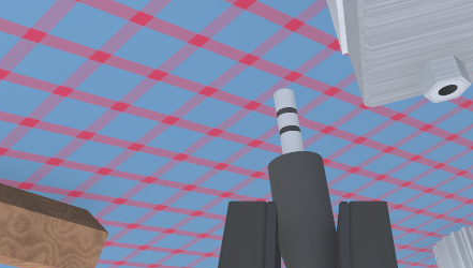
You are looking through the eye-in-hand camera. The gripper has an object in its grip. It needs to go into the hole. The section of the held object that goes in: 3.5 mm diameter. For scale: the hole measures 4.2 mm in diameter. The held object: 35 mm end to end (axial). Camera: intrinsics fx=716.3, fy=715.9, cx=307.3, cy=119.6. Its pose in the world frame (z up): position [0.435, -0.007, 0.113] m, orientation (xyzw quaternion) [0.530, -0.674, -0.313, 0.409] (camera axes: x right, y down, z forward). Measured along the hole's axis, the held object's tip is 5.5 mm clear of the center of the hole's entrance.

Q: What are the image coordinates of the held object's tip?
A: [283, 91]

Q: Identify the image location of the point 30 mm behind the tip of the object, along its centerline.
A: [310, 257]

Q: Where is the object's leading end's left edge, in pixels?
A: [276, 93]

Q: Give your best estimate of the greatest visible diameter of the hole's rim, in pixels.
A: 21 px

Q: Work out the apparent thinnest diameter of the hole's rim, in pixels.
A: 9 px

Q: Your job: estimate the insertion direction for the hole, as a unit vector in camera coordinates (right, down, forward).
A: [-0.22, -0.85, 0.47]

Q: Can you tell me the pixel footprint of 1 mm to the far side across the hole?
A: 2.2

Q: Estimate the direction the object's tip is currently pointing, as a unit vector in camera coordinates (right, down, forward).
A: [-0.16, -0.86, 0.48]

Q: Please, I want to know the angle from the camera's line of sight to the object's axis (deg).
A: 59°

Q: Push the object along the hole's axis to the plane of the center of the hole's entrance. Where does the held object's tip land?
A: [276, 65]

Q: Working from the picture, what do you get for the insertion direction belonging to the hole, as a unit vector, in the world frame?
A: [0.00, 0.00, -1.00]

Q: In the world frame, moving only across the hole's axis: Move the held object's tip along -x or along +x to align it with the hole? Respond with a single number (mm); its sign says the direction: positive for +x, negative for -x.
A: -25

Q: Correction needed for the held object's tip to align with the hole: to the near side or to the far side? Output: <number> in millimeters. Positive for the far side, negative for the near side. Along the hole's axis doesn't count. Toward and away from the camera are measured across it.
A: 29

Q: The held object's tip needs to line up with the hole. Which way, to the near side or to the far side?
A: far side

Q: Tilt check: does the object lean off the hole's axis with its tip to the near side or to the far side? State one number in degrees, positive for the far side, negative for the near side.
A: 1

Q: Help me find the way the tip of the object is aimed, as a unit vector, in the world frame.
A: [-0.01, -0.06, -1.00]

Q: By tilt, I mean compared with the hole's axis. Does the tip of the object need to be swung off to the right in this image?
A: No.

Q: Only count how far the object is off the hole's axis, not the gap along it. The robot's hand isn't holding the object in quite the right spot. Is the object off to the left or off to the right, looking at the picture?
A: It's off to the left.

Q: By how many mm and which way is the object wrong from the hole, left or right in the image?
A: 30 mm left

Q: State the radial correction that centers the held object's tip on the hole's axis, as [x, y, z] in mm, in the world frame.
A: [-24.8, -32.9, 0.0]
